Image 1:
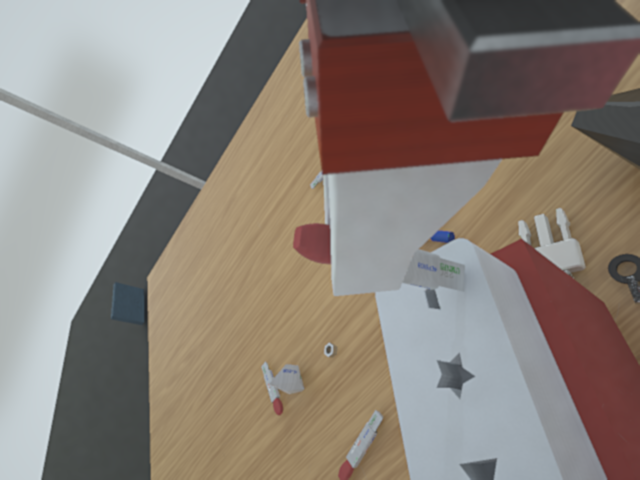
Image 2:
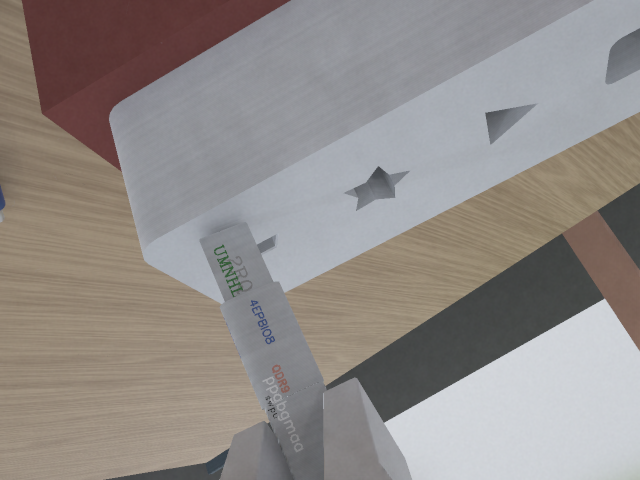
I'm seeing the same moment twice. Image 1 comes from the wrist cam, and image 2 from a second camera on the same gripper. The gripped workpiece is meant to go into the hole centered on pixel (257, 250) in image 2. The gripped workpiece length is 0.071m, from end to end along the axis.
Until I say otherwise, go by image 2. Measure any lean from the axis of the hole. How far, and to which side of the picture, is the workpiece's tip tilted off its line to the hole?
4° to the left
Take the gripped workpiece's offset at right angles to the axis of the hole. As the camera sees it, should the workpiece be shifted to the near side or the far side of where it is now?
the far side
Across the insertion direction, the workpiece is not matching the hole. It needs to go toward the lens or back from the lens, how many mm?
Back from the lens, 13 mm.
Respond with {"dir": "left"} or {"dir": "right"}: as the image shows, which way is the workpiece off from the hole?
{"dir": "left"}
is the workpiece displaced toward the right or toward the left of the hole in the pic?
toward the left
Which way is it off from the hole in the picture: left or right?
Left
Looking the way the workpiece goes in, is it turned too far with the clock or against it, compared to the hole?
With it
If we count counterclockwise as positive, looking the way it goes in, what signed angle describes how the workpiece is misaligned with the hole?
-23°
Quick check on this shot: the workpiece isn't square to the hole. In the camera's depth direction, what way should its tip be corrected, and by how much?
Away from the camera, 10°
